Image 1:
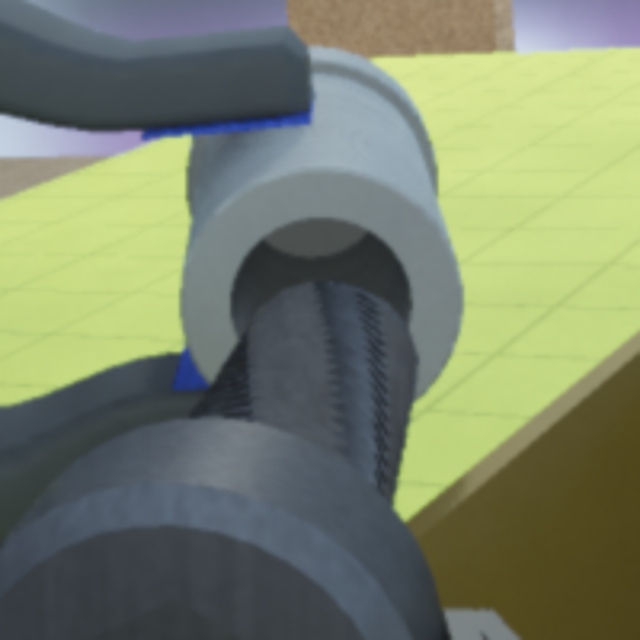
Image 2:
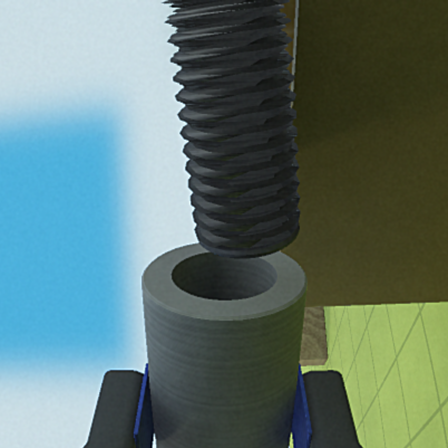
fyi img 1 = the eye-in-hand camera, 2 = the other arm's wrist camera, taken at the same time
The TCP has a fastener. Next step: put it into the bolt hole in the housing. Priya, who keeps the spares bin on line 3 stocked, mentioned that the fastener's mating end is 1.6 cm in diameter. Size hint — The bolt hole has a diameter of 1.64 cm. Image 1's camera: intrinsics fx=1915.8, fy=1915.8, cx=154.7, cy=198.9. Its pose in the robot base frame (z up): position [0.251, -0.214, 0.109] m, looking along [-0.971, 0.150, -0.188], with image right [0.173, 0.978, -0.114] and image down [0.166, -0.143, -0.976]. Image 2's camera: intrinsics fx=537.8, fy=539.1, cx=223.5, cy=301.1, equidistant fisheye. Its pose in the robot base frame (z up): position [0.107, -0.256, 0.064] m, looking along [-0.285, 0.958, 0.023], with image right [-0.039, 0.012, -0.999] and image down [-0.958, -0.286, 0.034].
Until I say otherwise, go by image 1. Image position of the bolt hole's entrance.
(320, 305)

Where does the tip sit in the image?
(328, 366)

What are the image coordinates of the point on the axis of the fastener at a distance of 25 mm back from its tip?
(296, 444)

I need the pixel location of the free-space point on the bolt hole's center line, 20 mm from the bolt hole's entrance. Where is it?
(326, 379)

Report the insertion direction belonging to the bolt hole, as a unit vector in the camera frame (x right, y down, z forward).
[0.06, -0.24, 0.97]

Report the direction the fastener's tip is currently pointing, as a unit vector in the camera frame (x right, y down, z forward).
[0.18, -0.15, 0.97]

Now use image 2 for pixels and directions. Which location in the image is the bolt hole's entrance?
(224, 273)

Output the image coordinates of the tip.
(248, 232)

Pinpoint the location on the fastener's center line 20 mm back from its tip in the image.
(236, 102)

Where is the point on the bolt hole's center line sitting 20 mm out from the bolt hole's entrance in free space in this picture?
(225, 146)

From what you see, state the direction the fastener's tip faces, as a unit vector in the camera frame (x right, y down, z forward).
[0.10, 0.80, 0.60]

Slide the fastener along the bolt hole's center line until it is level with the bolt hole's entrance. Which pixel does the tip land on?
(246, 273)

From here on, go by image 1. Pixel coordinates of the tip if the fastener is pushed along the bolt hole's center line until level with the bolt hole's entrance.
(326, 341)

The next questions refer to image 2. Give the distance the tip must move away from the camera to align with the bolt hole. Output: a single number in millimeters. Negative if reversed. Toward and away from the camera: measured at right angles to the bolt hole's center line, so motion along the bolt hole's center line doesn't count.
-0.2

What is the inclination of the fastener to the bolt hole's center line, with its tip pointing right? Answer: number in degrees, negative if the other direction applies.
6

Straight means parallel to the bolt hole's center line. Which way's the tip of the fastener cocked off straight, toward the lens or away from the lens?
Away

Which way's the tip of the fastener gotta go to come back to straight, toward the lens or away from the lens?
Toward

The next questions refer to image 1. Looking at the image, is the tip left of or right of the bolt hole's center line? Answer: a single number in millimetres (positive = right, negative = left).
0.2
